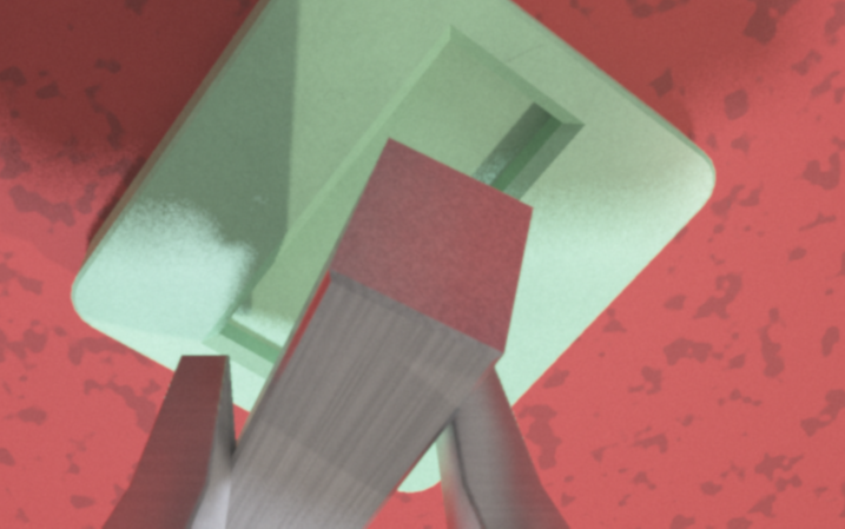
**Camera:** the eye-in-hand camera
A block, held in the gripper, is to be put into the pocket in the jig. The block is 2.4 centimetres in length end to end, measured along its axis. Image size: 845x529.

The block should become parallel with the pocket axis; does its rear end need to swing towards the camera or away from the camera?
towards
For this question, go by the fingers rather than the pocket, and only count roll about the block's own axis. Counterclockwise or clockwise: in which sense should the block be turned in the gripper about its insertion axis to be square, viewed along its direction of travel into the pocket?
Counterclockwise
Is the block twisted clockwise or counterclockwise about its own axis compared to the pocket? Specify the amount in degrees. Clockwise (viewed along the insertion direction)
counterclockwise, 15°
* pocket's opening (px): (385, 238)
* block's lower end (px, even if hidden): (373, 318)
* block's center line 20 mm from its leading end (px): (327, 440)
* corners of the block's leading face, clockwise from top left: (393, 141), (525, 205), (357, 449), (260, 401)
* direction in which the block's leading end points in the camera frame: [0.29, -0.57, 0.77]
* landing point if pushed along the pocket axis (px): (359, 239)
